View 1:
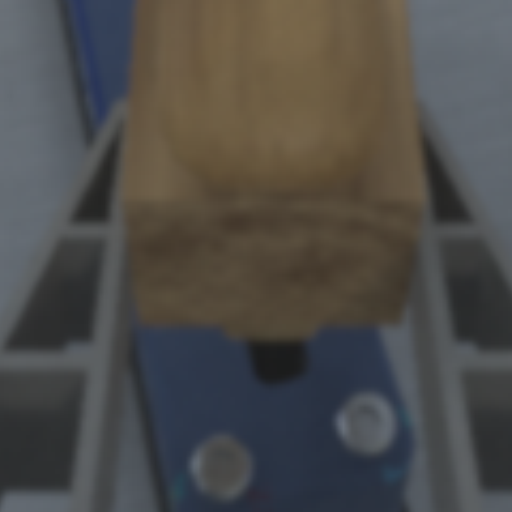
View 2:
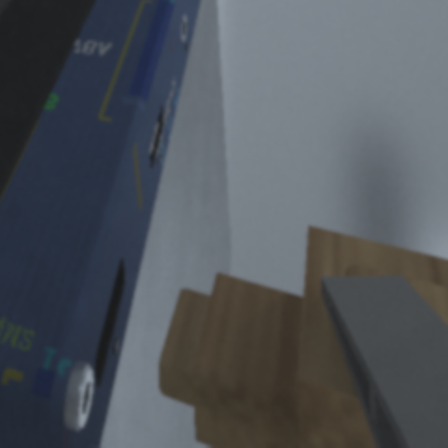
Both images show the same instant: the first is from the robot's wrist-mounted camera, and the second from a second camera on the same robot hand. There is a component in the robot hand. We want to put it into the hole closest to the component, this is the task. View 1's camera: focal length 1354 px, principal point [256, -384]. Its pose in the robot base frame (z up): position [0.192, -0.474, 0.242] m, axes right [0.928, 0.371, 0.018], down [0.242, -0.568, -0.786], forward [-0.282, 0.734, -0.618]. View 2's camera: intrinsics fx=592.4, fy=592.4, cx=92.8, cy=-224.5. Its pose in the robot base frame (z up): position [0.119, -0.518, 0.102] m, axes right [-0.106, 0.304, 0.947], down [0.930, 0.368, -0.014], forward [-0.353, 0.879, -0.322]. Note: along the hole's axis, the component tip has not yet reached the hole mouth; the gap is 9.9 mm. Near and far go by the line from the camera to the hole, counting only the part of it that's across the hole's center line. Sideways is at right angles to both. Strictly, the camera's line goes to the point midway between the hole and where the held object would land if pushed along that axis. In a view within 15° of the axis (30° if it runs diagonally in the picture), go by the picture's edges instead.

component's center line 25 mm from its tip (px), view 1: [270, 175]
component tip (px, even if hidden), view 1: [268, 274]
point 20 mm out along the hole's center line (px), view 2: [237, 355]
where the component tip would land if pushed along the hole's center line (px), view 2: [111, 318]
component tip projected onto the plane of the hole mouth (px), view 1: [266, 313]

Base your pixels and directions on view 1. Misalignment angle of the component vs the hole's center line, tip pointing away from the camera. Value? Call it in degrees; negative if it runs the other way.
4

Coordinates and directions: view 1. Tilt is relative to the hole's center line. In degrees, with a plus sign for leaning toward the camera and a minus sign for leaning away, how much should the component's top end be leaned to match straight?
-4°

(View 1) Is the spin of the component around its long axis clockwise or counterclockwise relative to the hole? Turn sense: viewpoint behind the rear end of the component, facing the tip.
clockwise

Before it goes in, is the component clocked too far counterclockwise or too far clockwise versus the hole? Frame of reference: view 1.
clockwise
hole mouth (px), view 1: [266, 313]
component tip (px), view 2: [171, 336]
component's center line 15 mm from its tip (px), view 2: [270, 370]
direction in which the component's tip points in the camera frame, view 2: [-0.92, 0.03, 0.38]
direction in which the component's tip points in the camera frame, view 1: [0.00, 0.74, 0.67]

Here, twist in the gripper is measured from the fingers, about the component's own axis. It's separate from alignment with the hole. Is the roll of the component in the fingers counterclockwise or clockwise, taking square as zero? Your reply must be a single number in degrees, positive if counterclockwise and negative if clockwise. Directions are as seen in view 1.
0
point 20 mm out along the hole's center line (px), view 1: [270, 230]
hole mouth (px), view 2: [111, 318]
